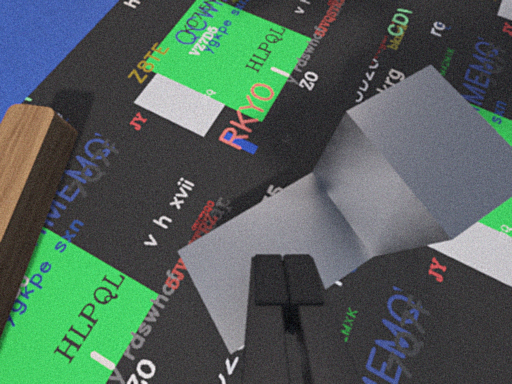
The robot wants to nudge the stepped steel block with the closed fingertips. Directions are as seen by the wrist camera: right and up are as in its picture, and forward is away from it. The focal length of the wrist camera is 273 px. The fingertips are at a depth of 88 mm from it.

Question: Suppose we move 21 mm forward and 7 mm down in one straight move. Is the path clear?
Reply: Yes.

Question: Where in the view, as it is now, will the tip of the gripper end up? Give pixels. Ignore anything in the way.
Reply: [275, 271]

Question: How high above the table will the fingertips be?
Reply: 31 mm

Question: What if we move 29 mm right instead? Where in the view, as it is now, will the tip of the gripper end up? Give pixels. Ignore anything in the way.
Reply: [370, 269]

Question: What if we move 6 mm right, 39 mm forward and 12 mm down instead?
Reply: [286, 270]

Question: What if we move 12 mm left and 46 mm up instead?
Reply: [245, 125]

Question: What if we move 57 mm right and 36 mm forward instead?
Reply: [399, 246]

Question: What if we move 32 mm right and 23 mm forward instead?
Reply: [355, 253]
